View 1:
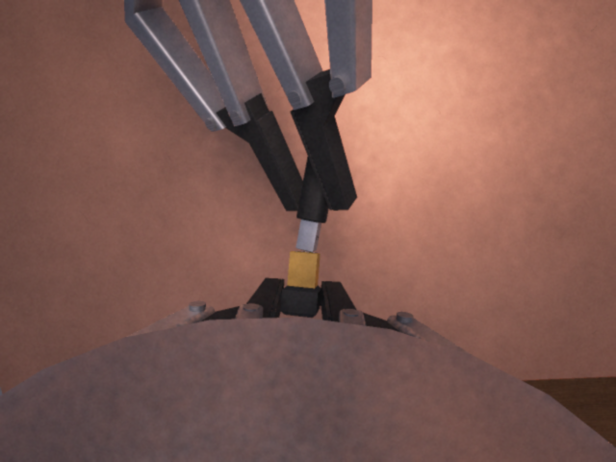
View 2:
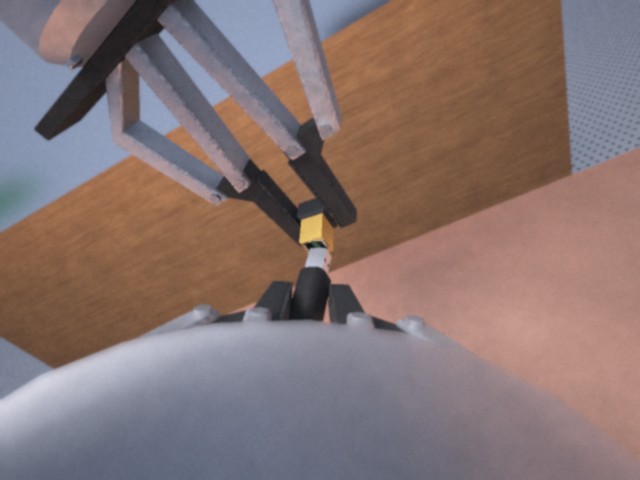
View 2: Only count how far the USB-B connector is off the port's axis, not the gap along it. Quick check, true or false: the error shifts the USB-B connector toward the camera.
False

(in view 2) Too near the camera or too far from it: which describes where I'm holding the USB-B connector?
Too far from it.

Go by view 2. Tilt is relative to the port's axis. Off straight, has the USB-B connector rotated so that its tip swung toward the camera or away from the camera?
Away from the camera

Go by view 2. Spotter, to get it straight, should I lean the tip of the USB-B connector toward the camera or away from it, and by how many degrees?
Toward the camera, 2.0°

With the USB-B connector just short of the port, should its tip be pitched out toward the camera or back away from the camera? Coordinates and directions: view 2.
Out toward the camera

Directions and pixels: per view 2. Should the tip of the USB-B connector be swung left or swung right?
It should be swung left.

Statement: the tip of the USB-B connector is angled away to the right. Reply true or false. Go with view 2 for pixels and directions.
true

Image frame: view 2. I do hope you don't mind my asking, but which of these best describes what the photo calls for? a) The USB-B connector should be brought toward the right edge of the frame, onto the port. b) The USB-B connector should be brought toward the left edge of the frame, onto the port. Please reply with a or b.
b

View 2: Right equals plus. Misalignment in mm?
2.3 mm
